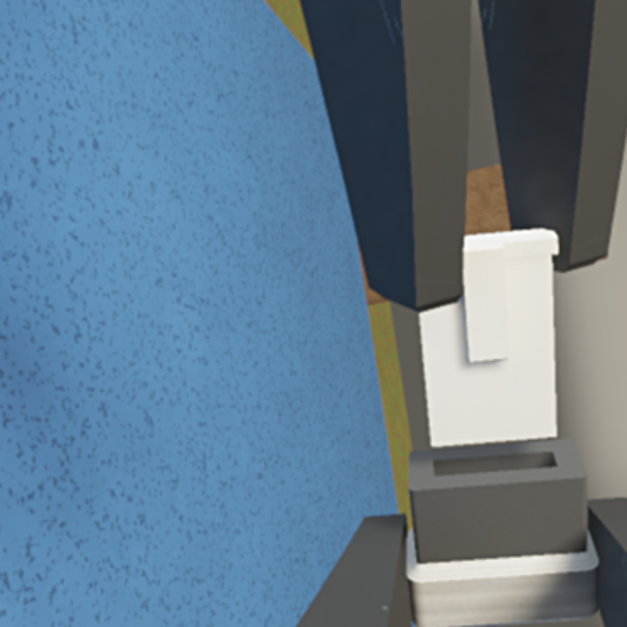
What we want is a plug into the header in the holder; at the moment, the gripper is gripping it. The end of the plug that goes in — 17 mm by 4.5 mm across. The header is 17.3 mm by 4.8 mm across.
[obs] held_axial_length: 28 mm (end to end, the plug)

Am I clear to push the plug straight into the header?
Yes. It's lined up and straight, so slide it straight in.
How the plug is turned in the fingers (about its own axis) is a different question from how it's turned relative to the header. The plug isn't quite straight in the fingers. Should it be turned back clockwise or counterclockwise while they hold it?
It should be turned back counterclockwise, 32 degrees.
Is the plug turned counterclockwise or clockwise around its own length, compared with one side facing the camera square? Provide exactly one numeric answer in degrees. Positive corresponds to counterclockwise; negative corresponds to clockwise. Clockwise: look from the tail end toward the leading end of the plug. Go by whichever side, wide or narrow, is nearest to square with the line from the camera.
3
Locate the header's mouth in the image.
(494, 463)
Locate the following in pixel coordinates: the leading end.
(492, 436)
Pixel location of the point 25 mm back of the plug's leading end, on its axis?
(482, 260)
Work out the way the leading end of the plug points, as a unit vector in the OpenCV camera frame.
[0.10, 0.91, 0.41]
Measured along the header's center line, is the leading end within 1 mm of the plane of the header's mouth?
no
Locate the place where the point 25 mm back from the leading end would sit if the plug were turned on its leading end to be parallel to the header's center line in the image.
(482, 261)
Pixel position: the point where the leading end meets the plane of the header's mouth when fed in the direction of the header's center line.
(494, 463)
